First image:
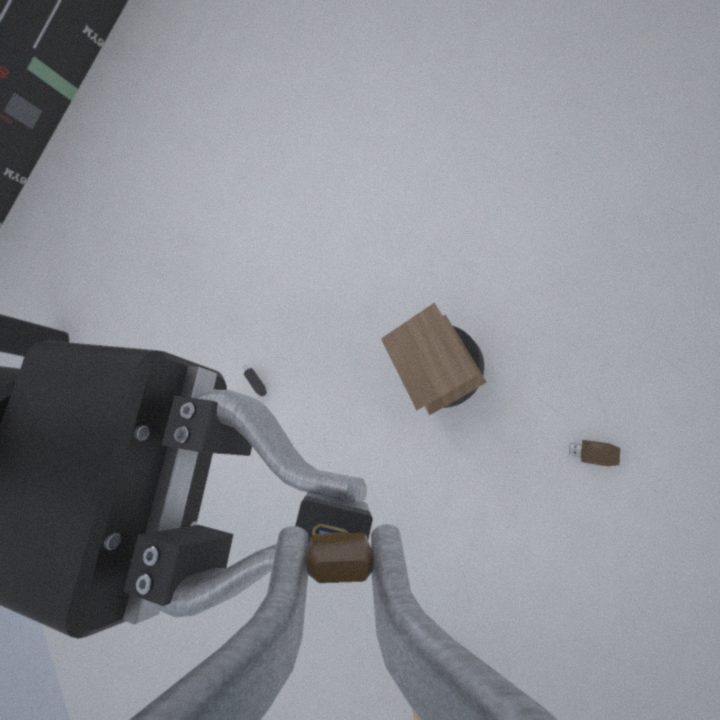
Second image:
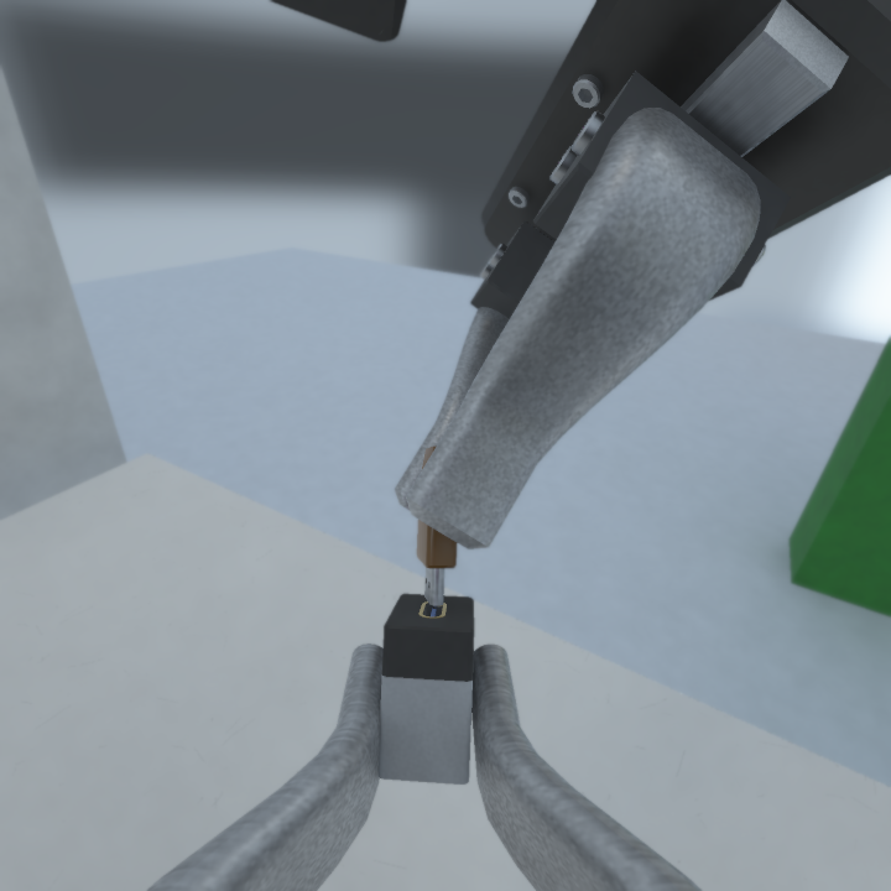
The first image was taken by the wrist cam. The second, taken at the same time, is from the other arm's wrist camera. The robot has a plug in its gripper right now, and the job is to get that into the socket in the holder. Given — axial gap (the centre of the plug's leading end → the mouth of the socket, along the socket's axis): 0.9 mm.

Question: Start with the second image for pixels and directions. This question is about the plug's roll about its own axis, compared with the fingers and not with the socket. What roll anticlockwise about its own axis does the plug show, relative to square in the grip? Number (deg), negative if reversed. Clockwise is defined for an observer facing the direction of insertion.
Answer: 0

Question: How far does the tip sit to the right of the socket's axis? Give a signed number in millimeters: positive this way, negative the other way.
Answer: 0

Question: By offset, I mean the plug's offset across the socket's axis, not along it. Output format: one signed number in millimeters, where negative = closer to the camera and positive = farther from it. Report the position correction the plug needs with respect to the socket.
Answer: -2

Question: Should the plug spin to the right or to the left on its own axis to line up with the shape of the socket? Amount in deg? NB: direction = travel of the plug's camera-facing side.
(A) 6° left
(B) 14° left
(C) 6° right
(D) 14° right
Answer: B
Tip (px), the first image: (337,537)
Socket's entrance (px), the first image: (331,535)
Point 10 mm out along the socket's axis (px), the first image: (330,544)
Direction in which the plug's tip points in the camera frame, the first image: [-0.08, 0.18, 0.98]
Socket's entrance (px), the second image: (433,609)
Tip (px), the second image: (433,601)
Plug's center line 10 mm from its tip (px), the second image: (435,545)
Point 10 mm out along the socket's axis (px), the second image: (435,552)
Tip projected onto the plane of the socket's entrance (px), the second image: (433,606)
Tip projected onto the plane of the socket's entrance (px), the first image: (337,536)

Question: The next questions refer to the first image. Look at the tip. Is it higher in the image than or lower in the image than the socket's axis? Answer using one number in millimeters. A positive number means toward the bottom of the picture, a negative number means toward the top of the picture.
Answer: 0
